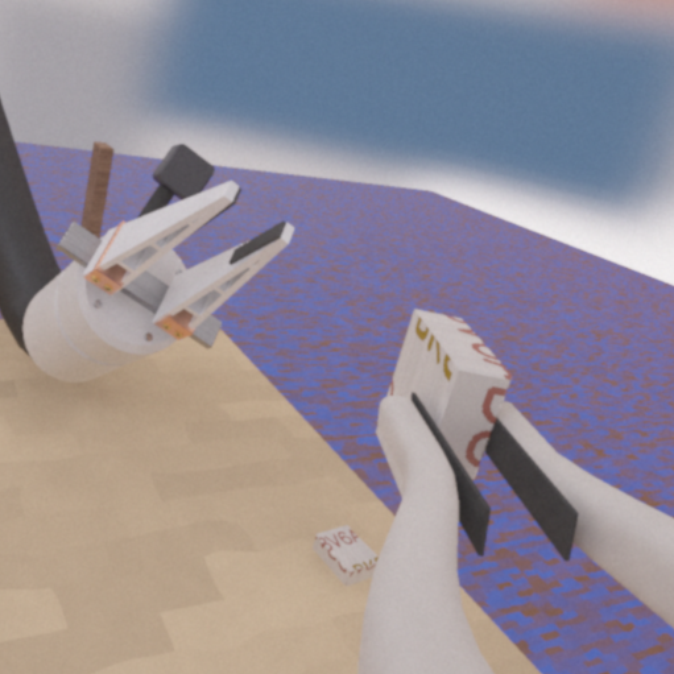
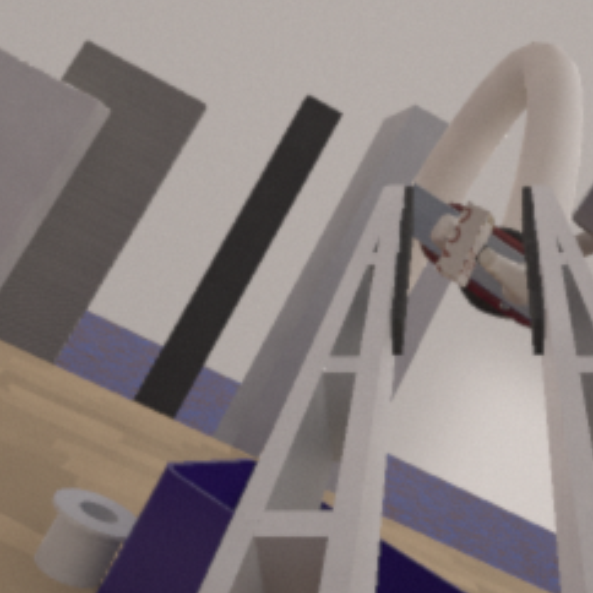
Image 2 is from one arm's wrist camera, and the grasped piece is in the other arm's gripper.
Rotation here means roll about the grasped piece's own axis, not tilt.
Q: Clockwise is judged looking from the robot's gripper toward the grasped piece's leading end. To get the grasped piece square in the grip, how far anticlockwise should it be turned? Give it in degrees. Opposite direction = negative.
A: 8.9
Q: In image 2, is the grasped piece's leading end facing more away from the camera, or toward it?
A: toward
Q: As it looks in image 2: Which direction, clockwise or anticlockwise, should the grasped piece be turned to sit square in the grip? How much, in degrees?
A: clockwise, 8.9 deg
